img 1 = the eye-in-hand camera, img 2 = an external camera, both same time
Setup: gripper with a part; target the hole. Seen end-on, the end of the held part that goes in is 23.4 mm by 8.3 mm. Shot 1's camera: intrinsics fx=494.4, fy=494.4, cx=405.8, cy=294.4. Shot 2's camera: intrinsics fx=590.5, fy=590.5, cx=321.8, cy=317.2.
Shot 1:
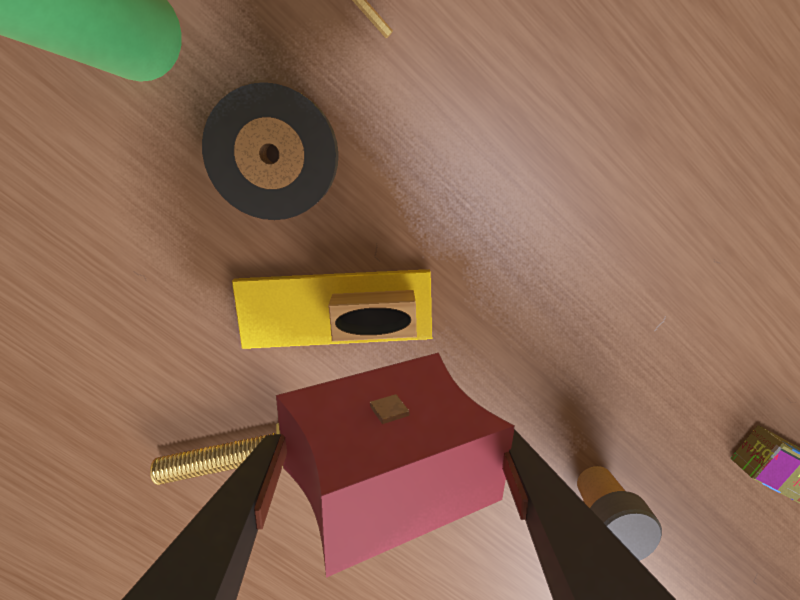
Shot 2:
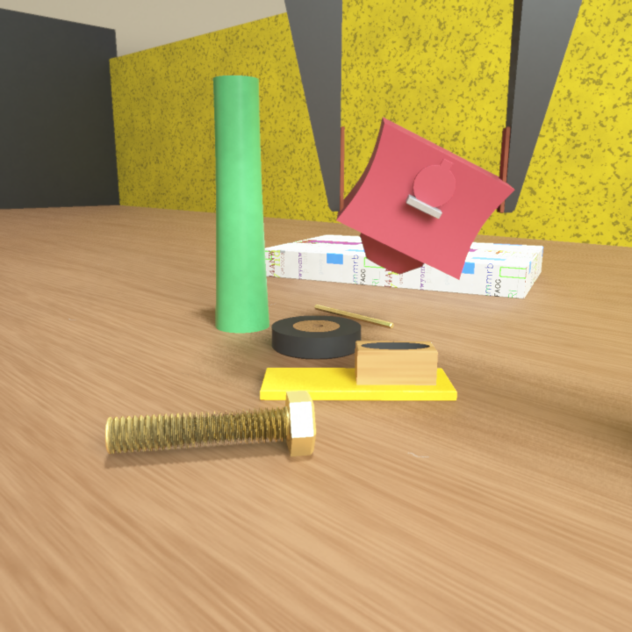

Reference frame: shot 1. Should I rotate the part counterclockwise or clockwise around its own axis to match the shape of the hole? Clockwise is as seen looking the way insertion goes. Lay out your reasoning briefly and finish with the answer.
Across its tip, its midline runs from x=327, y=393 to x=371, y=381
Matched to the hole, that would run from x=327, y=394 to x=371, y=381
So it's rolled about 2° clockwise
Final answer: counterclockwise
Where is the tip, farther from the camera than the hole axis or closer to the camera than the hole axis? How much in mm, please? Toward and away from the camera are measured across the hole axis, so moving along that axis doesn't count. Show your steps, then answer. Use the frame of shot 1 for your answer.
Shot 1: tip at x=349, y=387, hole at x=373, y=321
Shot 2: tip at x=383, y=265, hole at x=395, y=345
Let g be the gap along the axis, d the offset away from shot 1's camera, and s the offset to the right in shot 1
s ≈ -4.7 mm
In shot 1 it looks 18.1 mm out along the axis: 0.34 g + 0.94 d + 0.04 s = 18.1
In shot 2 it looks 26.3 mm out along the axis: 0.96 g - 0.28 d - 0.01 s = 26.3
Solving: g = 29.9 mm, d = 8.7 mm
Final answer: farther, 8.7 mm
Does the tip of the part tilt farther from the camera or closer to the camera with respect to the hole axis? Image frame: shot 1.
closer
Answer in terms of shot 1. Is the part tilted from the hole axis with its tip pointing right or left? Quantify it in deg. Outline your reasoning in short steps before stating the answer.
Tip at x=349, y=387
30 mm back along its center line: x=400, y=462
If it were straight, that would be at x=339, y=454
The difference has a component of 62.1 px right
At about 4.64 px/mm, that's 62.1 / 4.64 = 13.4 mm
Its back end leans asin(13.4 / 30) = 27° that way, so its tip points left
Final answer: left, 27°
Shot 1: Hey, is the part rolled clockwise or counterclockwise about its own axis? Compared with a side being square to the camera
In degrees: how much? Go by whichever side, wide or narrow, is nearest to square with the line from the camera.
clockwise, 26°
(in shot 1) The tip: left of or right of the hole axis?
left
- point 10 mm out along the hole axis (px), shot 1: x=372, y=332
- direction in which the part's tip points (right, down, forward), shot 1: [-0.46, -0.40, 0.79]
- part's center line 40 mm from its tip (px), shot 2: x=444, y=154
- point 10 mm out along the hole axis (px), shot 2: x=396, y=318
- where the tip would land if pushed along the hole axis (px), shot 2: x=380, y=352
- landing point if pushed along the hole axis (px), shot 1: x=356, y=344
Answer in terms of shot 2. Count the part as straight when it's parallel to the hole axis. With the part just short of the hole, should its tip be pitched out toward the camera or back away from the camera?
Out toward the camera
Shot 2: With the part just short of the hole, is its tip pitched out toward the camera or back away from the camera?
Back away from the camera
